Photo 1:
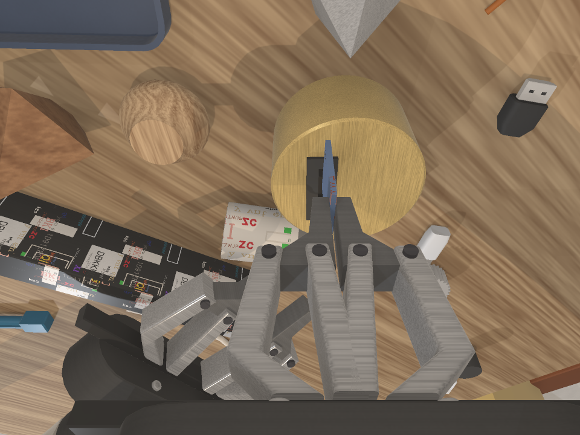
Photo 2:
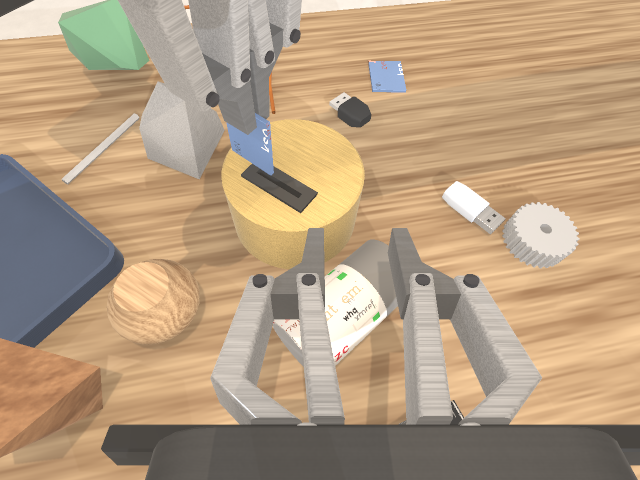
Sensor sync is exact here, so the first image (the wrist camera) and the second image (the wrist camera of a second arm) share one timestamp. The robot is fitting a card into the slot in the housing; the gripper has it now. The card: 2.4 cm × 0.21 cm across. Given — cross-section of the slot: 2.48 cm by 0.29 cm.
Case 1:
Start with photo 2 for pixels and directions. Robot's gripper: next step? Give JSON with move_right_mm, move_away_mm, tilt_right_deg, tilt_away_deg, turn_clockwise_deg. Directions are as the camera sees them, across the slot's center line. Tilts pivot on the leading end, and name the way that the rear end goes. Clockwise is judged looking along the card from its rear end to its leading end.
{"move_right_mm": 10.8, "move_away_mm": -12.5, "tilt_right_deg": -1, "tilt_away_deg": 1, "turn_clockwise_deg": -1}
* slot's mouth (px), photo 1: (321, 191)
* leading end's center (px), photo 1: (326, 164)
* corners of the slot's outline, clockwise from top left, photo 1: (318, 169), (325, 169), (323, 212), (317, 212)
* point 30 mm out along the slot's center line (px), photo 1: (325, 240)
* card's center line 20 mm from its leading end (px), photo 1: (329, 196)
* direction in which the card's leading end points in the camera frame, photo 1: [0.00, -0.71, 0.71]
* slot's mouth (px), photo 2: (278, 183)
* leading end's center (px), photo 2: (252, 161)
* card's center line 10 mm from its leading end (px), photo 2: (250, 147)
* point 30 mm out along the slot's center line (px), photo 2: (274, 135)
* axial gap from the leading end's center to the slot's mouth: 2.3 mm
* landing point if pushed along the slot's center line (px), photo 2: (253, 164)
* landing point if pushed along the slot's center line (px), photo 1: (325, 161)

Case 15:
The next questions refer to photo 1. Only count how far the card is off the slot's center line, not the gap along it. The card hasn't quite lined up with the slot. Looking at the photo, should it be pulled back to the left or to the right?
It should be pulled back to the left.

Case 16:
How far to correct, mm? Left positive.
3.2 mm
